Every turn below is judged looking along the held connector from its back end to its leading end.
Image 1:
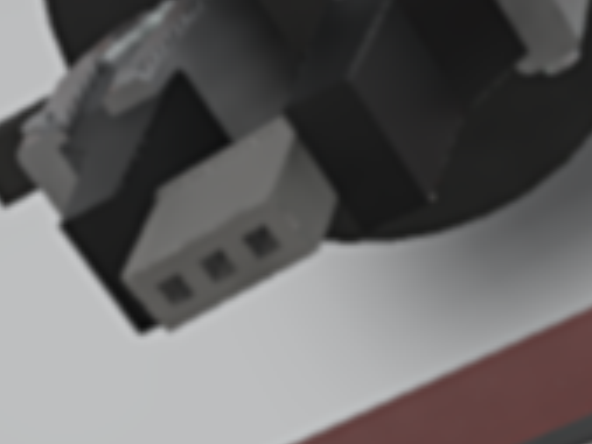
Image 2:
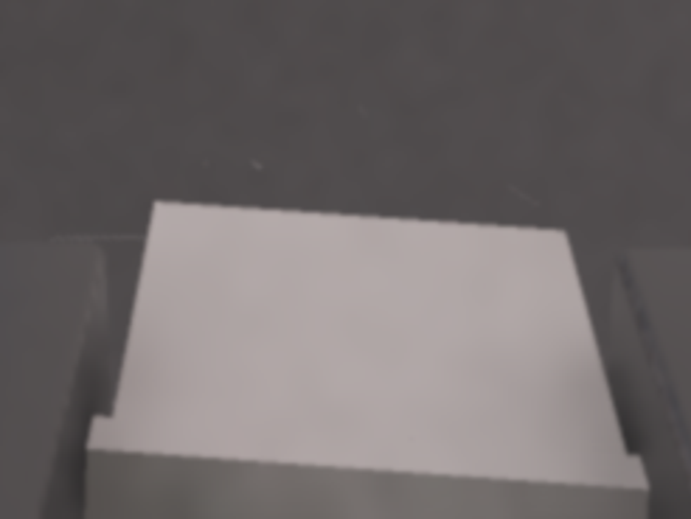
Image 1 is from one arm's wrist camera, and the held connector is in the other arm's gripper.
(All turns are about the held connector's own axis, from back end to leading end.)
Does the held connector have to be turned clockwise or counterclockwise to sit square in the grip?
counterclockwise
